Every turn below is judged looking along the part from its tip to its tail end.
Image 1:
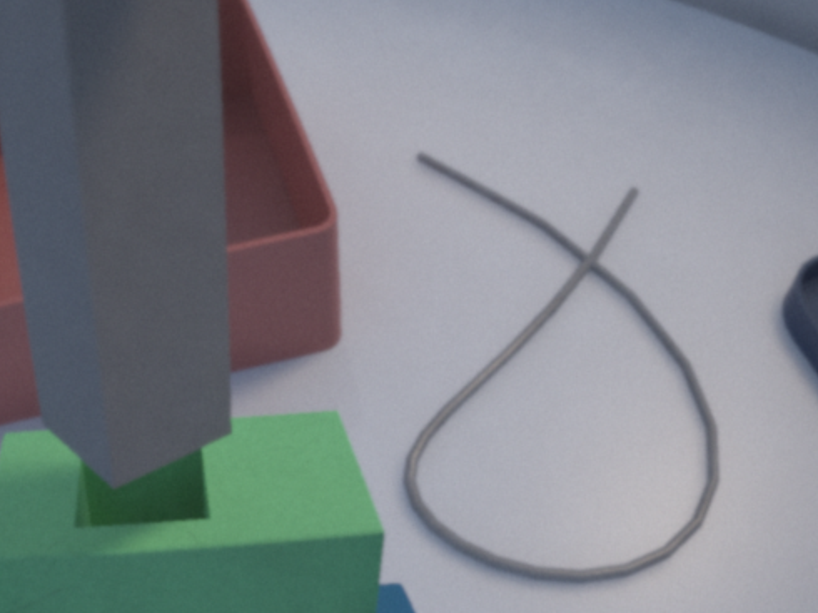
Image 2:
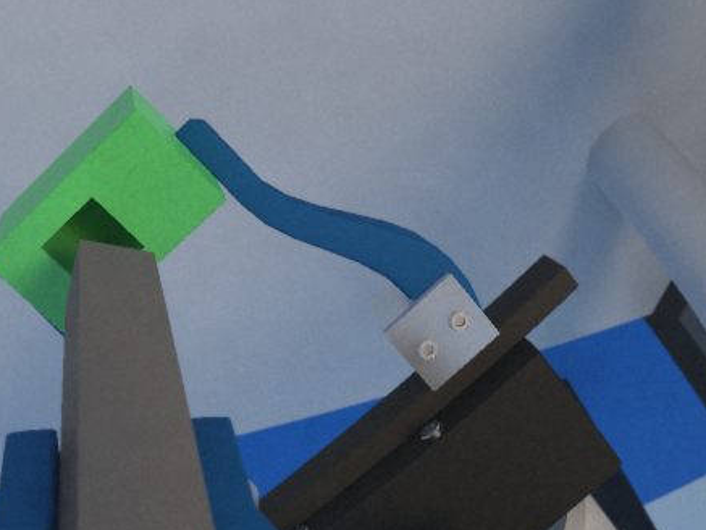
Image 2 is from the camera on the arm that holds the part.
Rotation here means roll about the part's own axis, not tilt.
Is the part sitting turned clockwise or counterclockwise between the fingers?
Counterclockwise

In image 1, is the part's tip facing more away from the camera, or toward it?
Away

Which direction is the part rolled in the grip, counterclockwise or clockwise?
Counterclockwise

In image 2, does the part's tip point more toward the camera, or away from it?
Away
